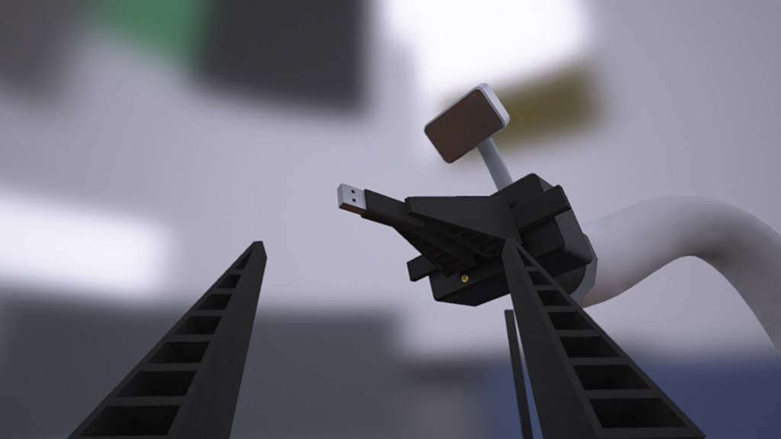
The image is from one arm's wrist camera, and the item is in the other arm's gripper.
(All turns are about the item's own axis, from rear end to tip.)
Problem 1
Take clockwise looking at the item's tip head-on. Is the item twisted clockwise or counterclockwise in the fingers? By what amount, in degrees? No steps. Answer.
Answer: counterclockwise, 7°
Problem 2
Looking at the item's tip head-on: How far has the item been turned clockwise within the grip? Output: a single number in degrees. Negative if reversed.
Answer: -7
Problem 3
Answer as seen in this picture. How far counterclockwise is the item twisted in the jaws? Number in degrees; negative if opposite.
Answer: 7
